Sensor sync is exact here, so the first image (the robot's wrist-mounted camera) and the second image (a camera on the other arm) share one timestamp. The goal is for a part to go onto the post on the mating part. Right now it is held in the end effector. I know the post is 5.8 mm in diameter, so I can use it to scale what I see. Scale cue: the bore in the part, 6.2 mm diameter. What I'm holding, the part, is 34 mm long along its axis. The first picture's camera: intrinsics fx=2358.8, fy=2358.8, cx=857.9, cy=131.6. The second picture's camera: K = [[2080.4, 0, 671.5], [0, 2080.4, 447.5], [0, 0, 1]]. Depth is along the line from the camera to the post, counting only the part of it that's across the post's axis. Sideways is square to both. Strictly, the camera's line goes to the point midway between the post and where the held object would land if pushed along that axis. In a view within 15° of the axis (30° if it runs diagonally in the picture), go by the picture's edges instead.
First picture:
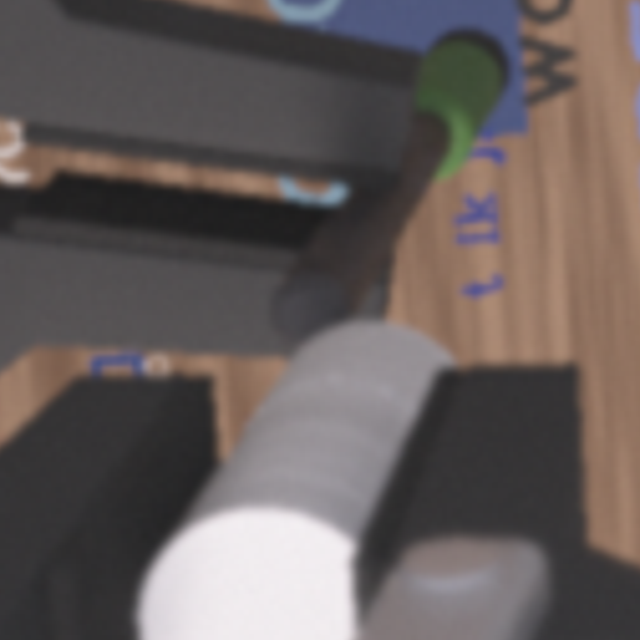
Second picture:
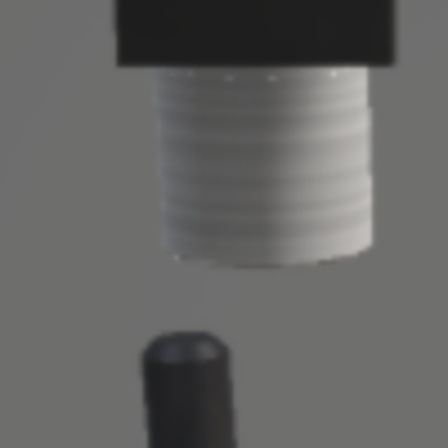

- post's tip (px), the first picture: [307, 315]
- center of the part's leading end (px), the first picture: [375, 416]
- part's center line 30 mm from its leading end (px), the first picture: [281, 598]
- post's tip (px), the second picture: [184, 338]
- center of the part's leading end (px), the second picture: [269, 246]
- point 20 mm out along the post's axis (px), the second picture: [159, 29]
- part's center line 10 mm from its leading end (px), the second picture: [262, 99]
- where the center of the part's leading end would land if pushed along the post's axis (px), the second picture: [274, 316]
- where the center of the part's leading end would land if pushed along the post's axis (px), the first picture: [386, 394]

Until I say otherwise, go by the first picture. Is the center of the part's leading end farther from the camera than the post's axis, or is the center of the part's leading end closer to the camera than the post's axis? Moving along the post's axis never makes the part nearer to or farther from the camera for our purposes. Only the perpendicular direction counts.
farther

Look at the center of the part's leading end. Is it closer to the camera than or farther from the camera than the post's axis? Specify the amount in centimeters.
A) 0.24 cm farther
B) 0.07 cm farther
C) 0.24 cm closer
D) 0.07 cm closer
A

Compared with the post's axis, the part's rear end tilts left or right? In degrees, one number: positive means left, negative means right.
1

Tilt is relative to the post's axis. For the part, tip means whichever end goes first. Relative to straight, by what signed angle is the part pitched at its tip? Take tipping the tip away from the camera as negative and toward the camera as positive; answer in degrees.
+2°

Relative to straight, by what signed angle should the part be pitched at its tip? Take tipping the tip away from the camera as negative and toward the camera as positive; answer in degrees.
-2°
